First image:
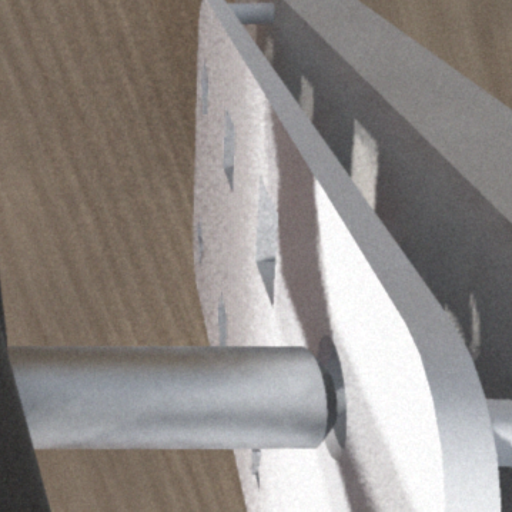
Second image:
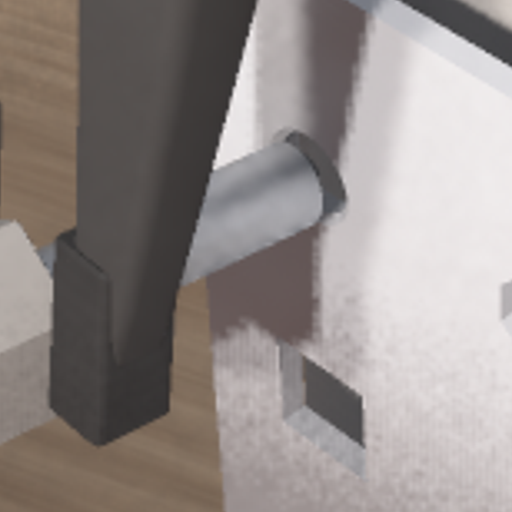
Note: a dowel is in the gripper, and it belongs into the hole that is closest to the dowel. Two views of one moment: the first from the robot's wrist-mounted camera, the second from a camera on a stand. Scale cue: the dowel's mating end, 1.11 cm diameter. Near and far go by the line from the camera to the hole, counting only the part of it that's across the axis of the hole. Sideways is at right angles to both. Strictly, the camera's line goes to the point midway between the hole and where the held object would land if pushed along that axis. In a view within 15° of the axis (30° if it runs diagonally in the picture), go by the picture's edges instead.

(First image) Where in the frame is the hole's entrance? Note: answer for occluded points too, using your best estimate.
x=330, y=396
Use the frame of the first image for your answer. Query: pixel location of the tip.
x=324, y=396
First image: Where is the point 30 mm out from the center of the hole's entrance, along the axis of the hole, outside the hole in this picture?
x=63, y=385
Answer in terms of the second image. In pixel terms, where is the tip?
x=304, y=178
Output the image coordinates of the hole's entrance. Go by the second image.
x=308, y=176
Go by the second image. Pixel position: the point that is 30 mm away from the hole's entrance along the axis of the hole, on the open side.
x=127, y=301
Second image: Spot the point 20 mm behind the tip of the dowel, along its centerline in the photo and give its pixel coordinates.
x=178, y=236
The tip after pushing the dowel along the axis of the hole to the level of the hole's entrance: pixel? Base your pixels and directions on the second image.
x=308, y=176
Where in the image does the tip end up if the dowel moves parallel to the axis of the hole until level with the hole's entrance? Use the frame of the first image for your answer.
x=330, y=397
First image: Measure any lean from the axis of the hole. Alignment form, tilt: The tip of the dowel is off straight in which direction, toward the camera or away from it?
The tip is off straight by 9° away from the camera.
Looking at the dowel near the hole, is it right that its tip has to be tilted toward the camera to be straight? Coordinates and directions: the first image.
Yes
